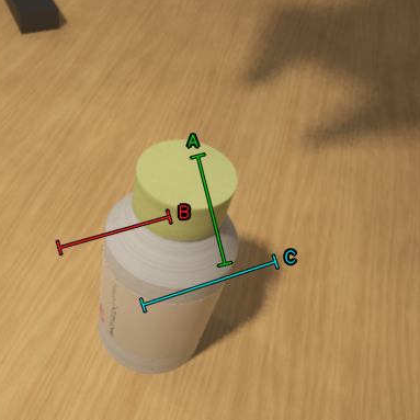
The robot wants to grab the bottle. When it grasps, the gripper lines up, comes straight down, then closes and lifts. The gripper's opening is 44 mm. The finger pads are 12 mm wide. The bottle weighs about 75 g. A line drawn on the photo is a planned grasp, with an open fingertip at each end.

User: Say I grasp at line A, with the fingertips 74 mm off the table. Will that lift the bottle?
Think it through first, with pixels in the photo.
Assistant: Open fingertips: [197, 156] and [224, 264]
Way in: clear.
The fingers overlap it by 13 mm from their tips.
Width at the pads: 27 mm
Once gripped, the pads press on it about 10° from head-on.
Weight: about 75 g
Center of mass: [161, 273], 9 mm horizontally from the middle of where it's gripped
The pads can hold that.
Answer: Yes
